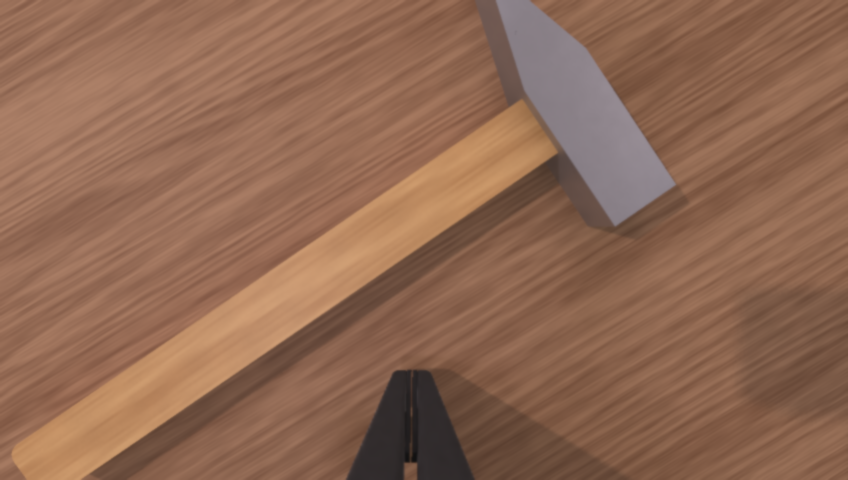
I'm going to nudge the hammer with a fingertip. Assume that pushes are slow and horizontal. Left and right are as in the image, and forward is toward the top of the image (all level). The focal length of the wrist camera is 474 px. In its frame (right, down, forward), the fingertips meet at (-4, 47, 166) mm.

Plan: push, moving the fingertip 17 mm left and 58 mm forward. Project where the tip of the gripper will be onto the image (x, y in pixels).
(362, 209)

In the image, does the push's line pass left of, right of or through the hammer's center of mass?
Left of it

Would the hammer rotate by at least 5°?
Yes
